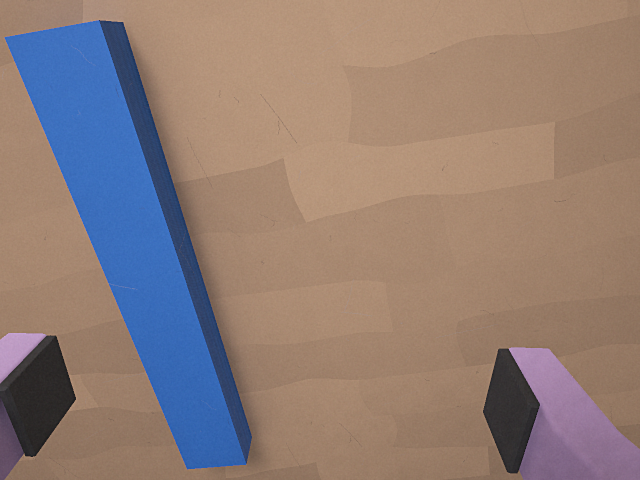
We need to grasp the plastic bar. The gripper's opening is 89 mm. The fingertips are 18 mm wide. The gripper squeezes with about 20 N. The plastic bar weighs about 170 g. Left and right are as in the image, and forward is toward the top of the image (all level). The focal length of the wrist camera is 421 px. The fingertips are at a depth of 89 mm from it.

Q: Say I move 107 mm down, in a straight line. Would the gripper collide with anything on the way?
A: No
